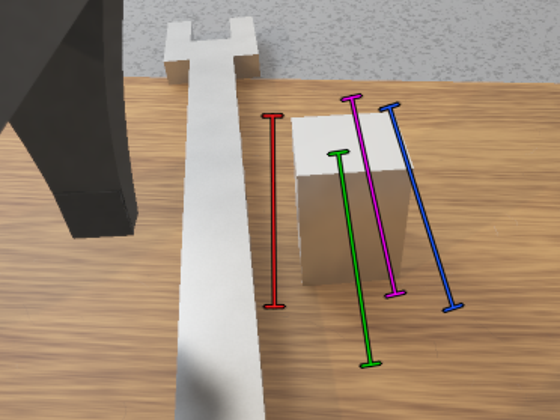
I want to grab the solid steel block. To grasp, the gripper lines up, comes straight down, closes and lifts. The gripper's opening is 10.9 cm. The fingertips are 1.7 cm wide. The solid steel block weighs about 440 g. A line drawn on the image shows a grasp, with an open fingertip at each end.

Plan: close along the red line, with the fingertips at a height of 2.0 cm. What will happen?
A finger catches its edge, and pushes it aside.
